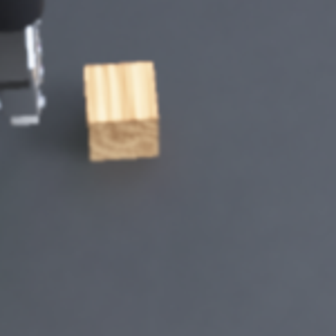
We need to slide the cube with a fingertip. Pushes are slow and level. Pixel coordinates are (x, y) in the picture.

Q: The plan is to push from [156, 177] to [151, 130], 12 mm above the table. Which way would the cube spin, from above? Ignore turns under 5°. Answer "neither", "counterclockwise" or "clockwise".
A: counterclockwise
